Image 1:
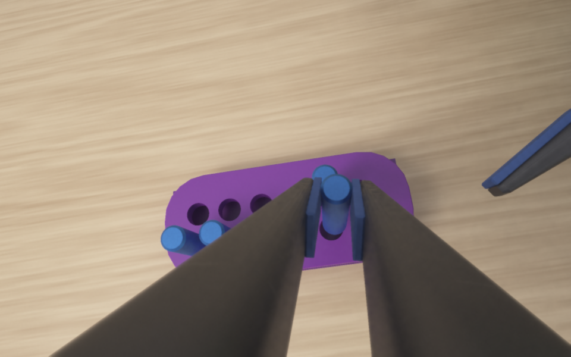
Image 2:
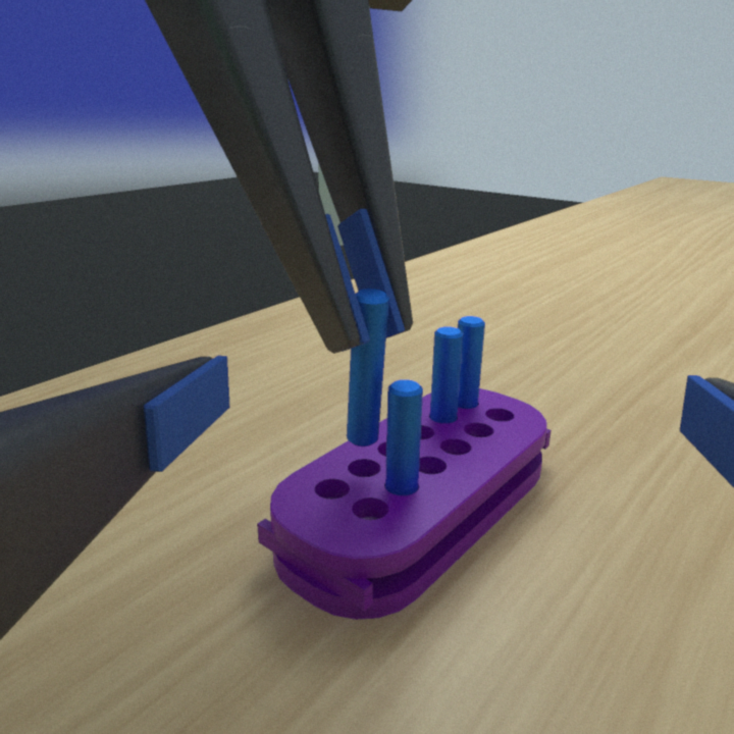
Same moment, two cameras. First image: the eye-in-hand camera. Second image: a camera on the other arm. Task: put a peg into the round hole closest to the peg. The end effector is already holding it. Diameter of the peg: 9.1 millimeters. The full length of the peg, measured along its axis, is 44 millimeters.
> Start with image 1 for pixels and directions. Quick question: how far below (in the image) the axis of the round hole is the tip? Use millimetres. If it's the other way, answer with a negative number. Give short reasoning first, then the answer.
Tip at [334, 223], round hole at [331, 228]
Gap along the axis ≈ 10.3 mm
Pushed straight in, it lands at [334, 227]
Its miss has a component of 1.3 px up in the image
Scale that way ≈ 2.47 px/mm
Offset = 1.3 / 2.47 = 0.5 mm
=> -0.5

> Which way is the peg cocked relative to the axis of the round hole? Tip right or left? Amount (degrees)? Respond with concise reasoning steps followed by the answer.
Tip at [334, 223]
30 mm back along its center line: [335, 201]
If it were straight, that would be at [335, 209]
The difference has a component of 0.8 px right
At about 3.25 px/mm, that's 0.8 / 3.25 = 0.2 mm
Its top leans asin(0.2 / 30) = 0° that way
=> 0°

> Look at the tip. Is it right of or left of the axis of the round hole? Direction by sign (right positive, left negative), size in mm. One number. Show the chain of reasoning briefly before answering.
Tip at [334, 223], round hole at [331, 228]
Gap along the axis ≈ 10.3 mm
Pushed straight in, it lands at [334, 227]
Its miss has a component of 3.2 px right
Scale that way ≈ 2.49 px/mm
Offset = 3.2 / 2.49 = 1.3 mm
=> 1.3

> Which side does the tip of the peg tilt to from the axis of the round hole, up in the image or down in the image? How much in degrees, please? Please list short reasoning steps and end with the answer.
Tip at [334, 223]
30 mm back along its center line: [335, 201]
If it were straight, that would be at [335, 209]
The difference has a component of 7.6 px up in the image
At about 3.17 px/mm, that's 7.6 / 3.17 = 2.4 mm
Its top leans asin(2.4 / 30) = 5° that way, so its tip points down in the image
=> down, 5°
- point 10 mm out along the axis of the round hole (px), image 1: [331, 224]
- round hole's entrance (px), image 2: [364, 467]
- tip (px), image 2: [362, 439]
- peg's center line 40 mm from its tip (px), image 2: [370, 307]
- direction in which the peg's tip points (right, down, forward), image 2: [-0.06, 0.88, 0.46]
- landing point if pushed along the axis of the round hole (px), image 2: [362, 470]

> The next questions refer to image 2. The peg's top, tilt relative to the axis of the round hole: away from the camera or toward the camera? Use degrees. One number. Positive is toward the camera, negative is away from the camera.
4

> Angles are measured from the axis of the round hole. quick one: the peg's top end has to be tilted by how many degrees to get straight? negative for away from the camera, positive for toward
-4°
